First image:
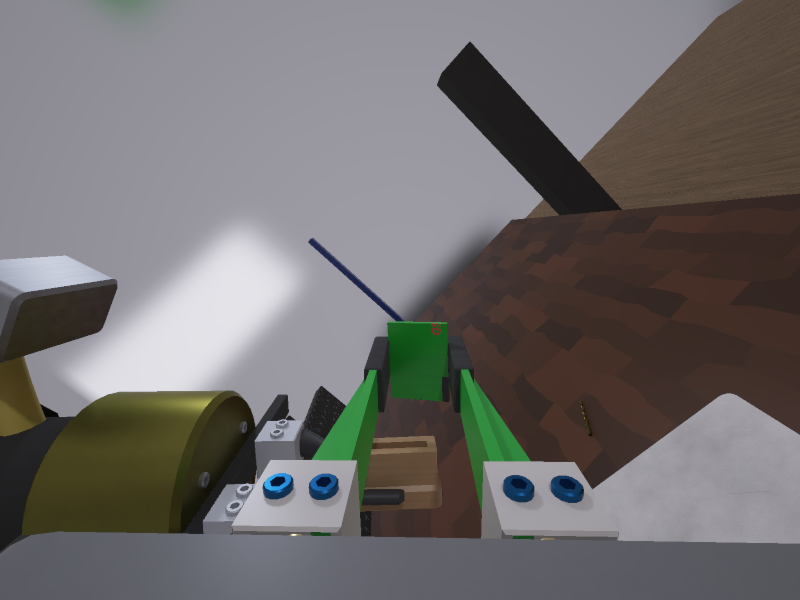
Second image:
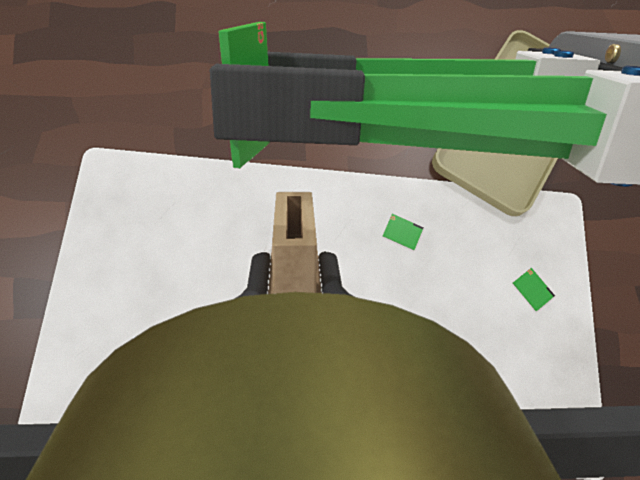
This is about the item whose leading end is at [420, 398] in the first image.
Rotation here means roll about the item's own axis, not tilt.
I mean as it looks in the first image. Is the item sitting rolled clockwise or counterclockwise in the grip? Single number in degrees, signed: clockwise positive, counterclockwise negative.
14

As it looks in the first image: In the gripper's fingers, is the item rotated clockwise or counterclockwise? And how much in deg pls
clockwise, 14 deg

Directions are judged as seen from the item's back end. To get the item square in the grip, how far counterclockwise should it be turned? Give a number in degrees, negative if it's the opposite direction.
14

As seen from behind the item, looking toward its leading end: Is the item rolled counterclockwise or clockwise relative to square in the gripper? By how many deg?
clockwise, 14 deg

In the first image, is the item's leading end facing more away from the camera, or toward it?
away
